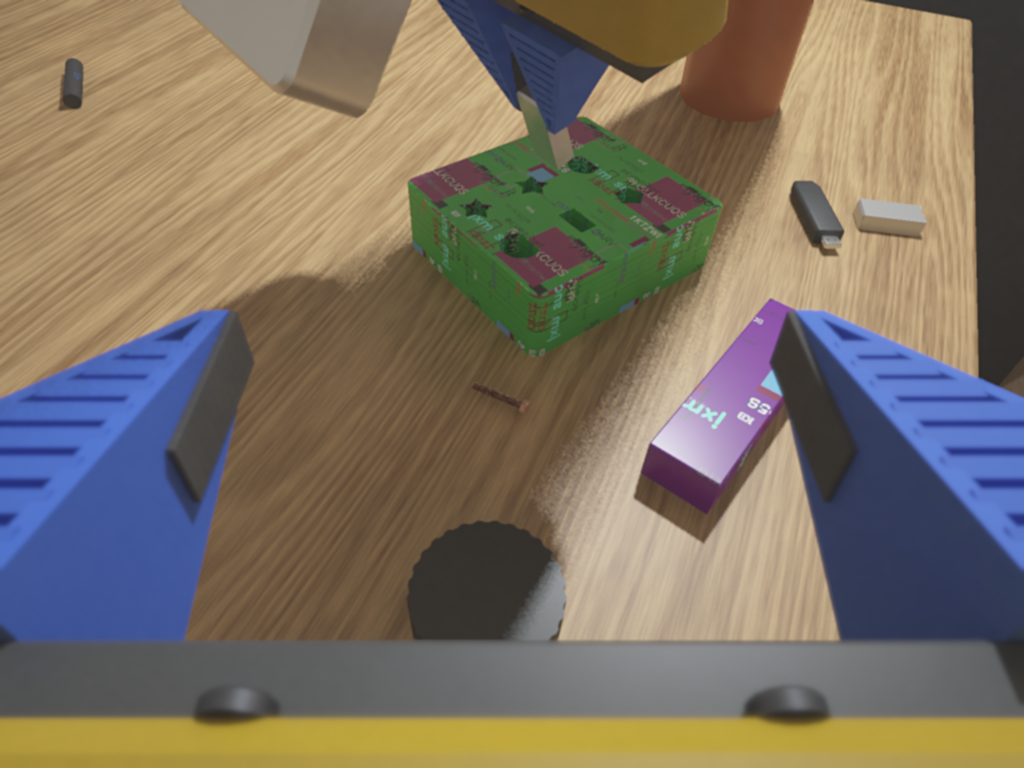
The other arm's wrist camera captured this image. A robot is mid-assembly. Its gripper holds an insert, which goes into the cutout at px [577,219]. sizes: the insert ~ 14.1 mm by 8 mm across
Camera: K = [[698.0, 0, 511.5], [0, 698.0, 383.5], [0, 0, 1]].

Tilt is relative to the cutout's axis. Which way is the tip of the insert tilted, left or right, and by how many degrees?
Right, 14.9 degrees

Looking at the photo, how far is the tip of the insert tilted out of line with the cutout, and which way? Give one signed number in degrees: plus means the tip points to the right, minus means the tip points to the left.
14.9°

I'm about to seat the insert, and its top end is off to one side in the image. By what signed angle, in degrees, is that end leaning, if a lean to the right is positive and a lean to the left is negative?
-14.9°

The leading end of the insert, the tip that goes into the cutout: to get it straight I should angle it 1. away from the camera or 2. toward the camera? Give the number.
2

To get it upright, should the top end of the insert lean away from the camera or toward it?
away

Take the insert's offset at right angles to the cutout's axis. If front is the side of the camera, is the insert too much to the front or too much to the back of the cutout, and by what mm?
Too much to the back, 3.5 mm.

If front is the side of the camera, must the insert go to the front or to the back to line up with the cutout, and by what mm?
To the front, 3.5 mm.

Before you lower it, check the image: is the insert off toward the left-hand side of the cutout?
Yes
